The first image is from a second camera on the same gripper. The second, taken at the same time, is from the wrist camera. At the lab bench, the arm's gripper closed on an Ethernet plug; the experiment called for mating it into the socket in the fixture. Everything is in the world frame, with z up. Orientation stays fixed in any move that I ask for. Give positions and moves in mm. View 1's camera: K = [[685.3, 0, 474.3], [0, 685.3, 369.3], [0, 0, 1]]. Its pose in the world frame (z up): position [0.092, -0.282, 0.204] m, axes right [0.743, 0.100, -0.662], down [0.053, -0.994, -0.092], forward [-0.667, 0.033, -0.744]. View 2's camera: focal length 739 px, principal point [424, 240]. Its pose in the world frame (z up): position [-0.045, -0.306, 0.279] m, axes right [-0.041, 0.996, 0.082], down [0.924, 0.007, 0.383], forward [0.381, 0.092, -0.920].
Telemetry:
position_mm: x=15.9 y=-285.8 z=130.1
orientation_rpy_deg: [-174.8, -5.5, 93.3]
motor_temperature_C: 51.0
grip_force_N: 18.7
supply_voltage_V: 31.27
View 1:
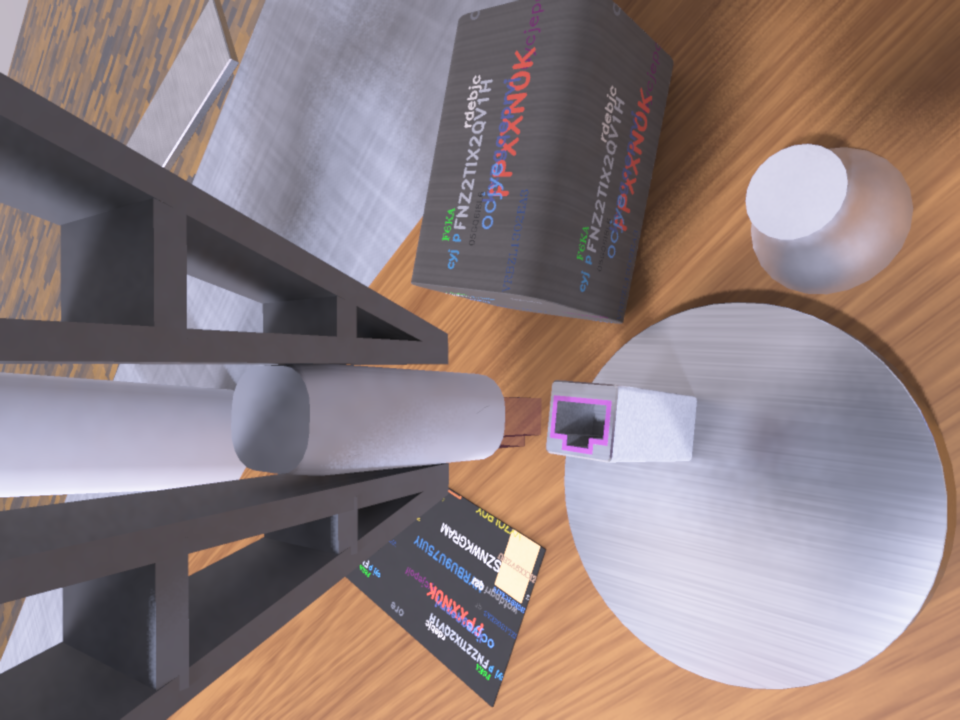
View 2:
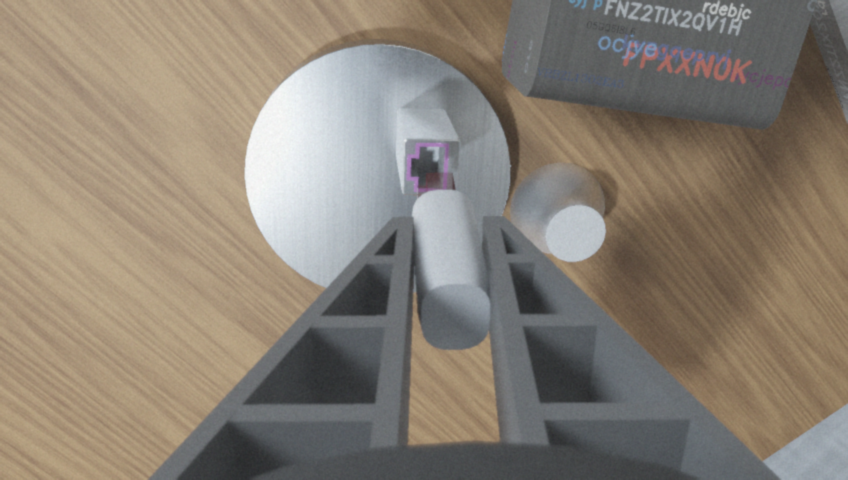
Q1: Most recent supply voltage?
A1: 31.27 V

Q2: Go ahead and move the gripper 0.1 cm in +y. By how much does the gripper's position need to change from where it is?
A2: x=0.0 y=1.0 z=0.0

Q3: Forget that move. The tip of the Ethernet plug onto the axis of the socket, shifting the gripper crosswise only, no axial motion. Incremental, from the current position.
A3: x=0.0 y=0.0 z=0.0
